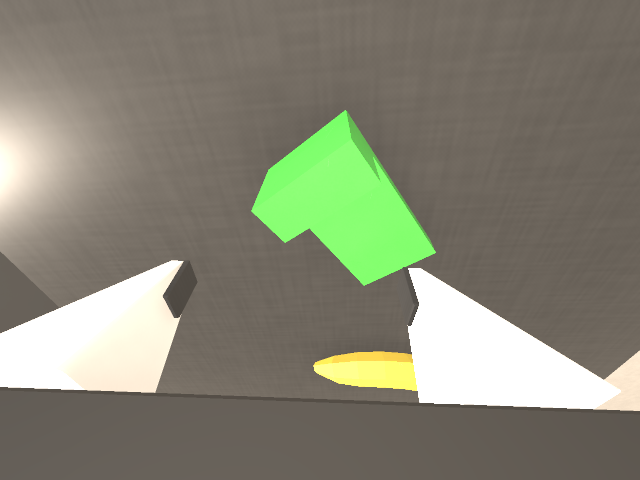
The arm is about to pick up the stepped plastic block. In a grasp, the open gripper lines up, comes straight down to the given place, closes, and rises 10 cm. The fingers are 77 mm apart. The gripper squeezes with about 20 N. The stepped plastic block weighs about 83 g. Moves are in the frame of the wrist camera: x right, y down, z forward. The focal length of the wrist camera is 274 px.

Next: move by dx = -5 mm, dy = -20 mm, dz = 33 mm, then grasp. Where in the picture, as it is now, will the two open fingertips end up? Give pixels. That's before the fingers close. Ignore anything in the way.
(214, 223) and (369, 228)

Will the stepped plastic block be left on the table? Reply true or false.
true
